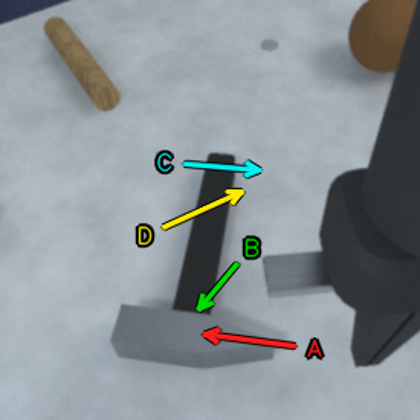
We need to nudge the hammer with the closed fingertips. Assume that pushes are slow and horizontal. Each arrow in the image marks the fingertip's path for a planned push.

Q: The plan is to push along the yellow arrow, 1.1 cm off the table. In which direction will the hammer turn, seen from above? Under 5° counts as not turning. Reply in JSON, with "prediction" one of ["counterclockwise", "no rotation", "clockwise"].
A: {"prediction": "clockwise"}

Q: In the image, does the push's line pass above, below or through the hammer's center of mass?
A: Above it

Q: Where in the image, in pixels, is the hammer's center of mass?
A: [183, 327]

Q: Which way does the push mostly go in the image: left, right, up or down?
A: right

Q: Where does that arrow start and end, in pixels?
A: From [164, 227] to [241, 192]
